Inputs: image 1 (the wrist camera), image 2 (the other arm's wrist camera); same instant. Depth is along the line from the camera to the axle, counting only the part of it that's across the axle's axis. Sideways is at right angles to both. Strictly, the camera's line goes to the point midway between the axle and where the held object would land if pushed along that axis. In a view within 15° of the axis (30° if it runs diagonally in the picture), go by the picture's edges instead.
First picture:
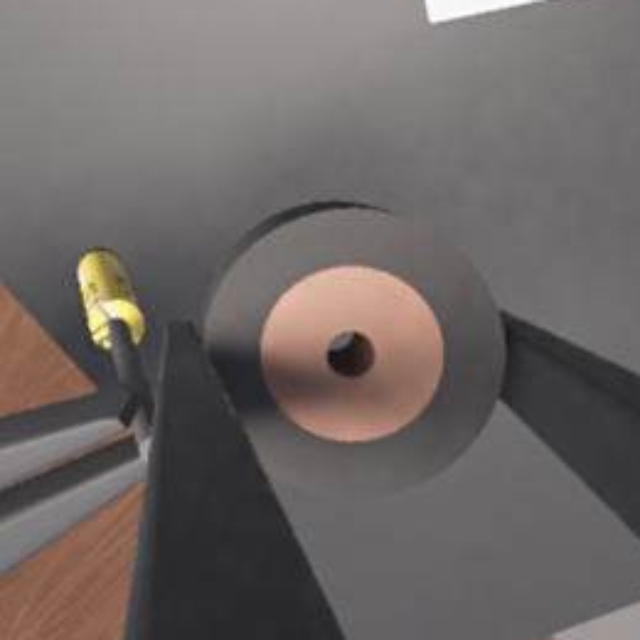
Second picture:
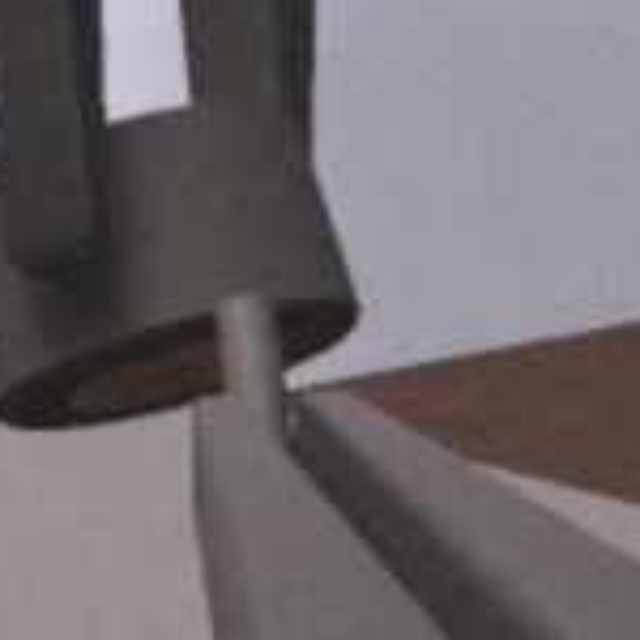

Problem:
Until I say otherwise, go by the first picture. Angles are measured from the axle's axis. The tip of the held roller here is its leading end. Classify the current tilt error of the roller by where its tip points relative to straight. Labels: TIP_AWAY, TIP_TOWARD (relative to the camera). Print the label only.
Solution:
TIP_AWAY
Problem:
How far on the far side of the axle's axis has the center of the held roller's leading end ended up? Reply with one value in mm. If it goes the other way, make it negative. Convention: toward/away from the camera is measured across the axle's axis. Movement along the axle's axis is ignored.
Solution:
-4
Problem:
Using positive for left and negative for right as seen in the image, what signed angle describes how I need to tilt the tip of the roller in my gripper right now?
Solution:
4°
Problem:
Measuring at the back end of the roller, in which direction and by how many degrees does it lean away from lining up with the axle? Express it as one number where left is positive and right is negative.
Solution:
+4°
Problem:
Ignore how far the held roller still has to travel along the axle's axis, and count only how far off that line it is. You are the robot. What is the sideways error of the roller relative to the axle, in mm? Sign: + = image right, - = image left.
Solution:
+29 mm
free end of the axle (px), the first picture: (155, 451)
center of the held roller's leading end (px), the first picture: (332, 329)
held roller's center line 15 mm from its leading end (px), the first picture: (346, 348)
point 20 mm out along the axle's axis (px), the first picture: (174, 511)
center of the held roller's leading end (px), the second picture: (176, 374)
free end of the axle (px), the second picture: (244, 304)
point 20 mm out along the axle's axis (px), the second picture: (212, 69)
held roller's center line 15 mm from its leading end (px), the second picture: (129, 222)
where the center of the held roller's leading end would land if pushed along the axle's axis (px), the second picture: (180, 411)
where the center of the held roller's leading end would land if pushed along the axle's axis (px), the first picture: (325, 322)
